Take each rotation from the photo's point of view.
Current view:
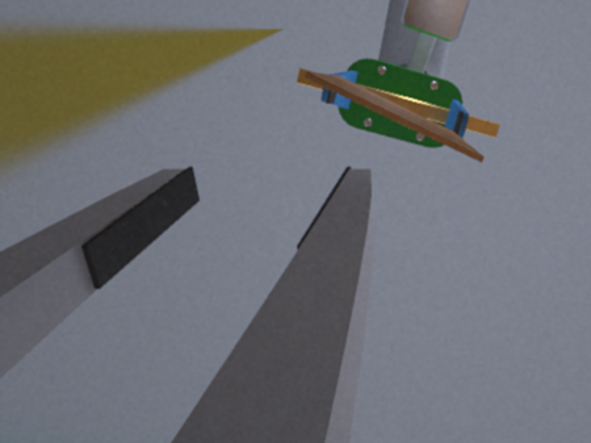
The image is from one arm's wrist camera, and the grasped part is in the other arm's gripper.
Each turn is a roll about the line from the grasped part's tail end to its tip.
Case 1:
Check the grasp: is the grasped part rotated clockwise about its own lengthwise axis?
Yes
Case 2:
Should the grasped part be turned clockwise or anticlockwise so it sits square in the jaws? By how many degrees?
Anticlockwise, 11°
